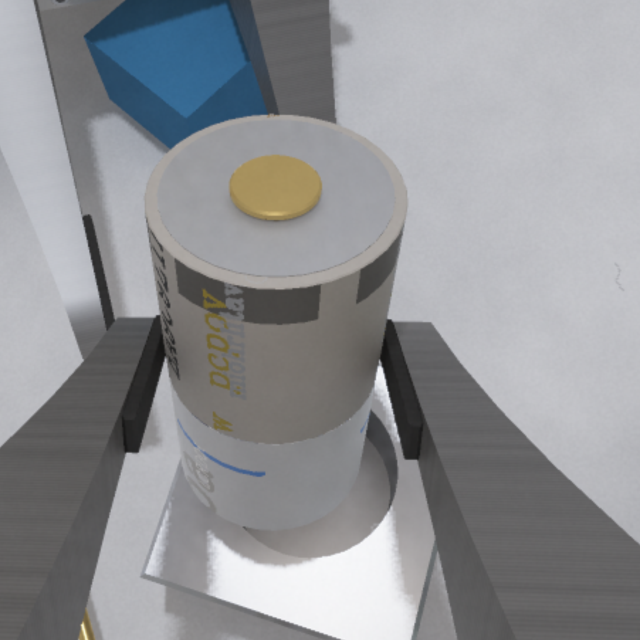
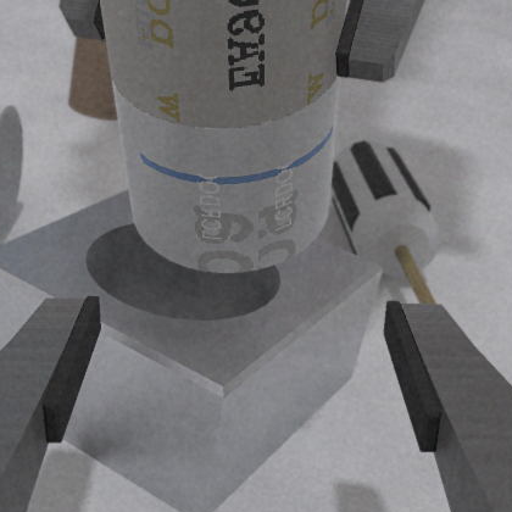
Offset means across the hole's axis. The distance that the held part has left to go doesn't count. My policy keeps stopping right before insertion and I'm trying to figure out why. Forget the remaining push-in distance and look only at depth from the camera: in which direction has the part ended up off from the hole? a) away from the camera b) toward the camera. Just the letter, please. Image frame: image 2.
b
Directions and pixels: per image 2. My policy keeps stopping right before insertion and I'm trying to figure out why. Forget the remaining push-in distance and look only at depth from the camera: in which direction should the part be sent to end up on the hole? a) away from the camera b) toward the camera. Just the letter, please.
a
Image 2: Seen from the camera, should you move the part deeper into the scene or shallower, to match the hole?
Deeper
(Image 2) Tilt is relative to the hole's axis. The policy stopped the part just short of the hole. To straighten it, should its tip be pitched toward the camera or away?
Its tip should be pitched toward the camera.
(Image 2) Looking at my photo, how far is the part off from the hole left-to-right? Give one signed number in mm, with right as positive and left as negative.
+6.2 mm
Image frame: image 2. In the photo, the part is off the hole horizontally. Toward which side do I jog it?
The left side
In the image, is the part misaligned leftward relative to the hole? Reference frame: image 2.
No
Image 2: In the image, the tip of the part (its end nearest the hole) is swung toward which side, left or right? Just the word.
right
